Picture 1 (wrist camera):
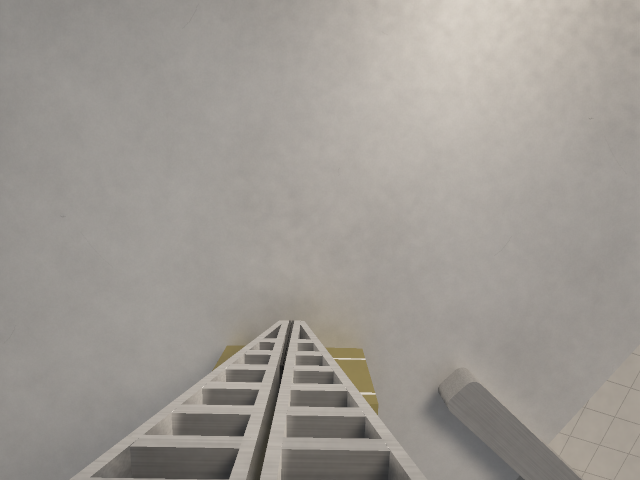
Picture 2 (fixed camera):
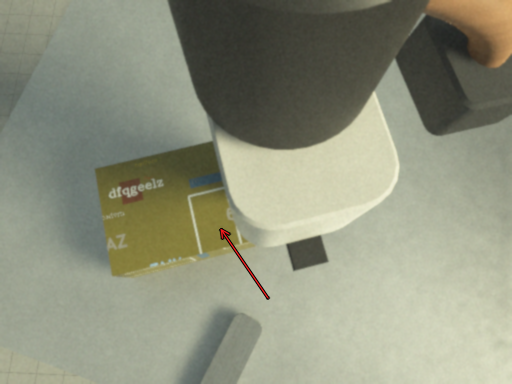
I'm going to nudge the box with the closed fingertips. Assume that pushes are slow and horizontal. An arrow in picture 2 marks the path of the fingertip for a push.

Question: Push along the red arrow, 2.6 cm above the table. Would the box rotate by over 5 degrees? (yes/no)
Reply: yes

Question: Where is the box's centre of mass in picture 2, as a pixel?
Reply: (179, 209)
